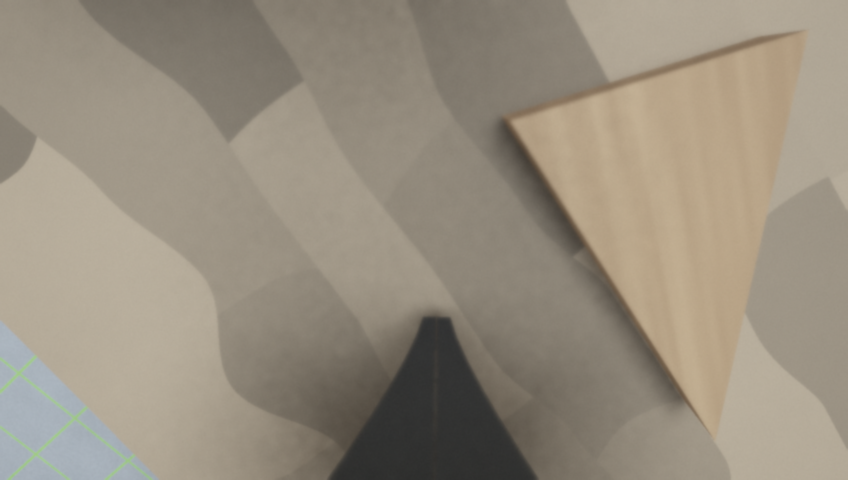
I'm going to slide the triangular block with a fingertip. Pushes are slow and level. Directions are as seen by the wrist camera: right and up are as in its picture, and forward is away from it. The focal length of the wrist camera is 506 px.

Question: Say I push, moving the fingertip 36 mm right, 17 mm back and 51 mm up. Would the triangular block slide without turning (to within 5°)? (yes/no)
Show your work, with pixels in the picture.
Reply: The push goes from [436, 326] to [619, 84].
In the picture, it goes mostly up.
The center of mass is at [662, 208]. Projected to the push's height, it's at [658, 205].
The push's line passes left of the center of mass.
Pushing up, left of the center of mass, turns it clockwise.
Answer: no

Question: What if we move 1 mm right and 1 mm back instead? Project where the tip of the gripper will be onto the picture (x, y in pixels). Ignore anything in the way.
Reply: [442, 326]
